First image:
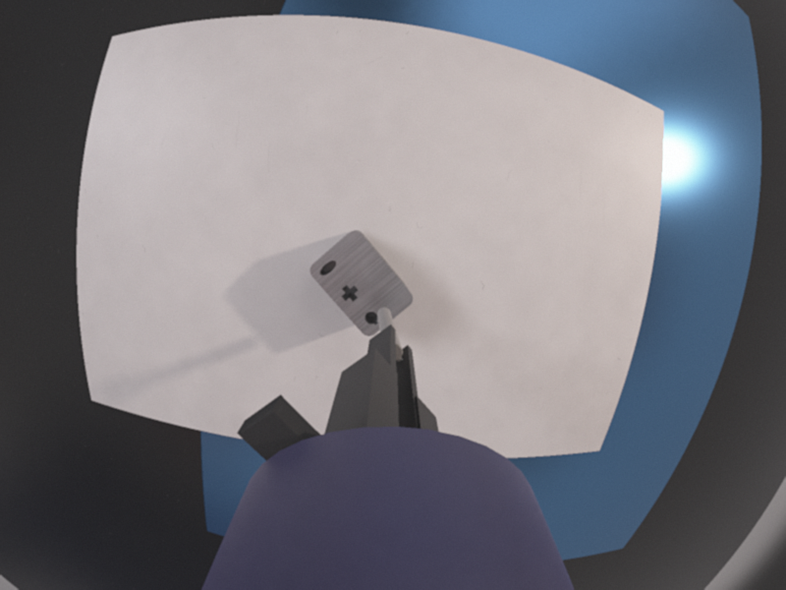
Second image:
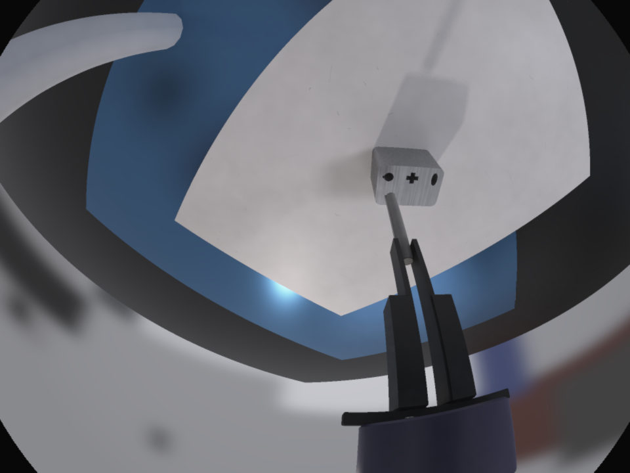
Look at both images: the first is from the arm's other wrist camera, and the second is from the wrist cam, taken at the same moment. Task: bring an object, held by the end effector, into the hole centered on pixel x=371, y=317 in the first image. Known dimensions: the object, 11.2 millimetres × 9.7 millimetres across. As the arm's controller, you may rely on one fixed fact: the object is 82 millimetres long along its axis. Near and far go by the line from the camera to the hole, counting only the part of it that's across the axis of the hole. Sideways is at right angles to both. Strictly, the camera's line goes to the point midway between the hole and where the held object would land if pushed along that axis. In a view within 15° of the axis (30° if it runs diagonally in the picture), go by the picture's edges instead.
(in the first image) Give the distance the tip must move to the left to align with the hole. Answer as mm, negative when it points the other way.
9.0
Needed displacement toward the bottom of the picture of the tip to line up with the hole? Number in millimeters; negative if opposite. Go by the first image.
7.6
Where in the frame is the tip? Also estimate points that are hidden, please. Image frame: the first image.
(383, 313)
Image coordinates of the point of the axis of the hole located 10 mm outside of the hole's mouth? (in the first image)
(371, 321)
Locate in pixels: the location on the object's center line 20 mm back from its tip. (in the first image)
(385, 320)
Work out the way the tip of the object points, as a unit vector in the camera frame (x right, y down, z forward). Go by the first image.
[-0.08, -0.19, 0.98]
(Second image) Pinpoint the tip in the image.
(390, 196)
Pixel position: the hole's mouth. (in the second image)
(388, 177)
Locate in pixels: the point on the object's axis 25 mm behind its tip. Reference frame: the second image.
(395, 212)
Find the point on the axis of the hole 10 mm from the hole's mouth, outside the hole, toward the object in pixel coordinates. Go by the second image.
(390, 182)
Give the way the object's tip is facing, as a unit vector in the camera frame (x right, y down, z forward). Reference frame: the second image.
[0.09, -0.72, 0.69]
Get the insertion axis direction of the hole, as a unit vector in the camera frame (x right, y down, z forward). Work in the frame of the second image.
[0.09, -0.71, 0.70]
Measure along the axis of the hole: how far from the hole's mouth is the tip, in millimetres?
17.6 mm
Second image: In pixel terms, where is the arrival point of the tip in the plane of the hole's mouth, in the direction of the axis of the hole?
(387, 186)
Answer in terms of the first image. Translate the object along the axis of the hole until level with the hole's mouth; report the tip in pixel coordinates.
(382, 308)
